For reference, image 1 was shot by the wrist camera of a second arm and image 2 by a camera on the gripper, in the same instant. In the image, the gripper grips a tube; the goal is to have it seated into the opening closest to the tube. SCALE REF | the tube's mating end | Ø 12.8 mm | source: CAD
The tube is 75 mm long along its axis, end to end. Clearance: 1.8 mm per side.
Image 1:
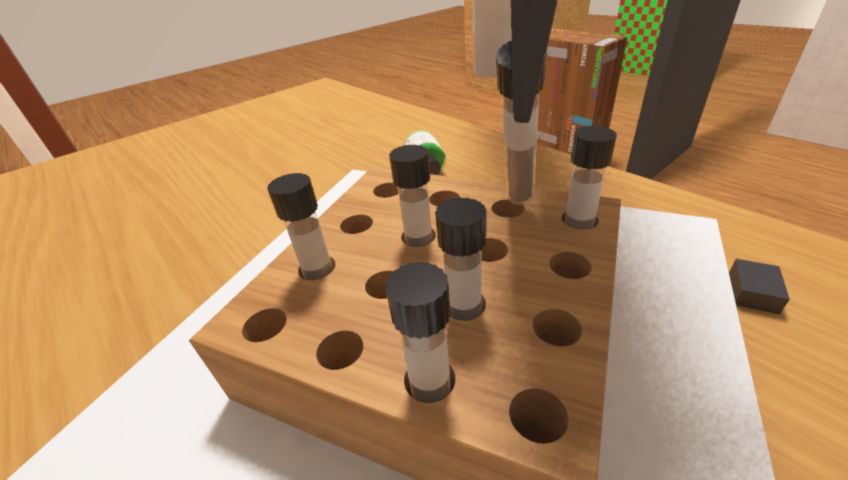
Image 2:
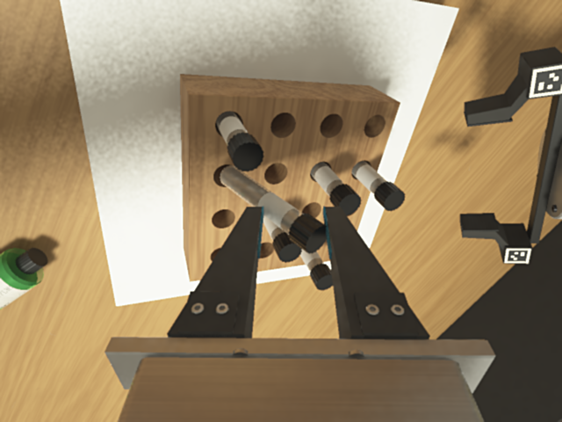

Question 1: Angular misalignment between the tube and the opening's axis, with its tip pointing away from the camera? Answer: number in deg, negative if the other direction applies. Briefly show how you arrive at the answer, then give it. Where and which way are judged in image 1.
If it were straight, the tube would be seen about 58° from end-on
It's seen about 37° from end-on
Its rear end leans 58 - 37 = 21° toward the camera, so its tip points away from the camera
Final answer: +21
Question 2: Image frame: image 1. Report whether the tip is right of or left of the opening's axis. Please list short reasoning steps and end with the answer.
Tip at [520, 195], opening at [508, 208]
Gap along the axis ≈ 8.0 mm
Pushed straight in, it lands at [519, 208]
Its miss has a component of 11.4 px right
Scale that way ≈ 2.08 px/mm
Offset = 11.4 / 2.08 = 5.5 mm
Final answer: right
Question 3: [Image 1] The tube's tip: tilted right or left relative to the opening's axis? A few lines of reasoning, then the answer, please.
Tip at [520, 195]
30 mm back along its center line: [520, 151]
If it were straight, that would be at [524, 135]
The difference has a component of 3.3 px left
At about 2.42 px/mm, that's 3.3 / 2.42 = 1.4 mm
Its rear end leans asin(1.4 / 30) = 3° that way, so its tip points right
Final answer: right
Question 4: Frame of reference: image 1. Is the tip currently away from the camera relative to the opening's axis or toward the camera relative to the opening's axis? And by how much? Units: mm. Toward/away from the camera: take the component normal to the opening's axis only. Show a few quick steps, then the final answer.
Image 1: tip at [520, 195], opening at [508, 208]
Image 2: tip at [228, 174], opening at [226, 176]
Let g be the gap along the axis, d the offset away from image 1's camera, and s the offset to the right in image 1
s ≈ 5.5 mm
In image 1 it looks 6.4 mm out along the axis: 0.83 g + 0.55 d - 0.01 s = 6.4
In image 2 it looks 1.5 mm across the axis (right is positive): -0.98 d + 0.21 s = 1.5
Solving: g = 8.0 mm, d = -0.4 mm
Final answer: toward, 0.4 mm
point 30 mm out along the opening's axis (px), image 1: [510, 152]
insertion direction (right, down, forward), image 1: [0.08, 0.79, 0.61]
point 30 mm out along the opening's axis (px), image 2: [237, 201]
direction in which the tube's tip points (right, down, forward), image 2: [-0.66, -0.47, 0.59]
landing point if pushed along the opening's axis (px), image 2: [225, 168]
